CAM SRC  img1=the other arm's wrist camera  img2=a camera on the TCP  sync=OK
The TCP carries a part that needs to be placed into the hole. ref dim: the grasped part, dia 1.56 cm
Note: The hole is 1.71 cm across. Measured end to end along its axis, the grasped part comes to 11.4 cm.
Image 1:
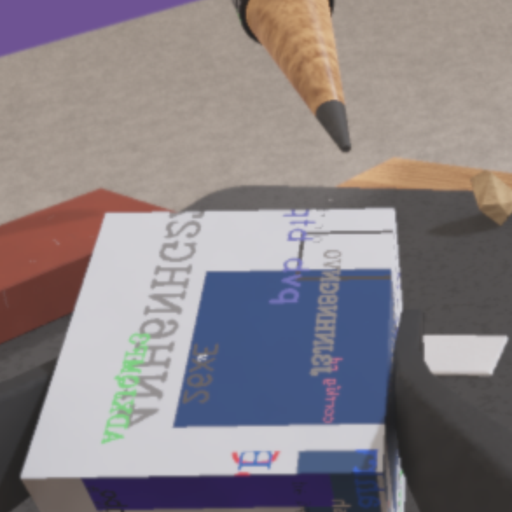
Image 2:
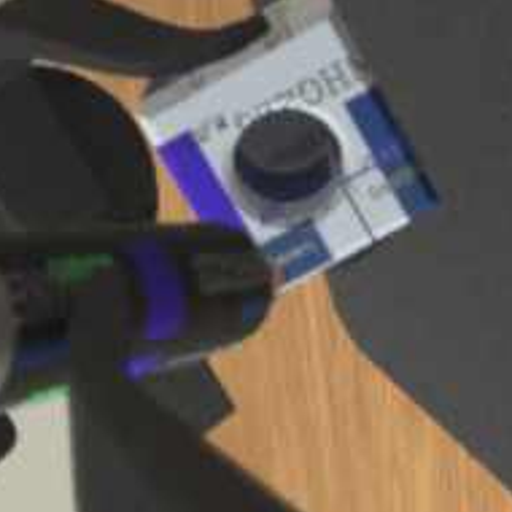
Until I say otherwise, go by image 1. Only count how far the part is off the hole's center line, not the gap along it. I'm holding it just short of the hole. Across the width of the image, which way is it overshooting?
To the right.
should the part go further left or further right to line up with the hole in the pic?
further left
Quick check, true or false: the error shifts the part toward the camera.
True
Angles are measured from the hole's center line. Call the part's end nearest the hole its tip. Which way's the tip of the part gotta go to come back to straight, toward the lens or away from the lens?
Toward
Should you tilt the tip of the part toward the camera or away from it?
toward
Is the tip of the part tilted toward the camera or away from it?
away
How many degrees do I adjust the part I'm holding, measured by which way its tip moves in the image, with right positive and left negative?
-21°
